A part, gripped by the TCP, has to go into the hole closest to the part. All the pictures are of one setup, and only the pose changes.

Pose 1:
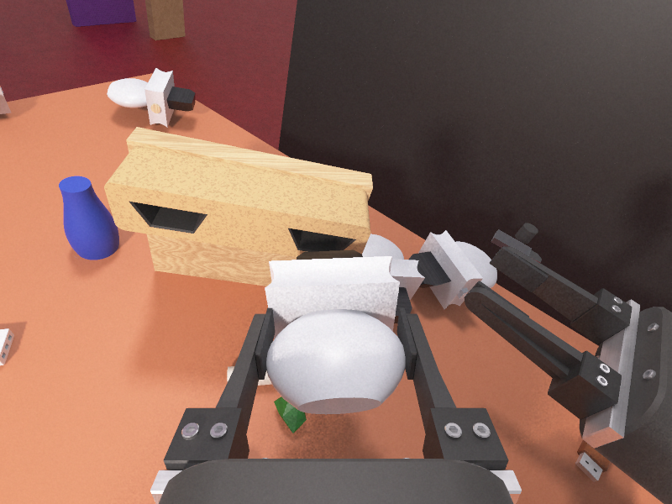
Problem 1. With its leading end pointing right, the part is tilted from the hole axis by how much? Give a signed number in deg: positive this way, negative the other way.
-3.0
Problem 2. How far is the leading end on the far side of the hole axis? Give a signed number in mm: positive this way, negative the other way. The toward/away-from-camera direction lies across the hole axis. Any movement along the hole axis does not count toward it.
-2.1
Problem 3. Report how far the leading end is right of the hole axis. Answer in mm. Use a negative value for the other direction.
5.7
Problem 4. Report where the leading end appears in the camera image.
(329, 258)
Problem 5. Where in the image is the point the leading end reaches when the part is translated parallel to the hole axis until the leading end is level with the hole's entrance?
(329, 241)

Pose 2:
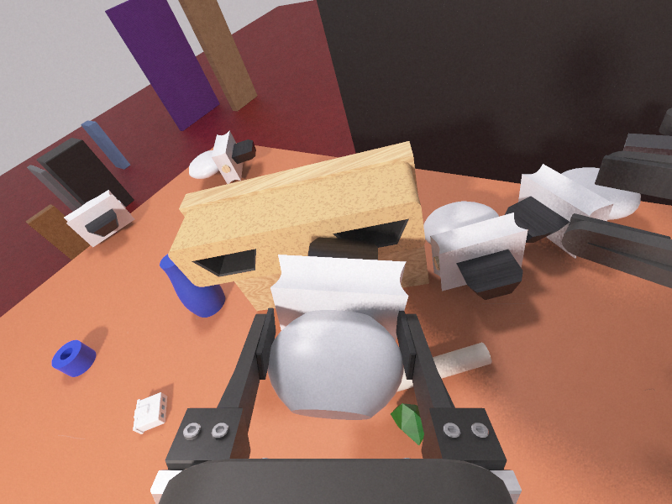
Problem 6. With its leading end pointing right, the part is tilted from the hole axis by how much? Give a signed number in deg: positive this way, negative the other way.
4.5
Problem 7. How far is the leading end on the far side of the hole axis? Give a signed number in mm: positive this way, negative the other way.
3.4
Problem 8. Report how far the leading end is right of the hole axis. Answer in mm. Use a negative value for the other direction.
-15.8
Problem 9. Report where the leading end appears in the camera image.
(344, 245)
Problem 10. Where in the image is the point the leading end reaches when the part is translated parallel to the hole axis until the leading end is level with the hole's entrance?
(344, 243)
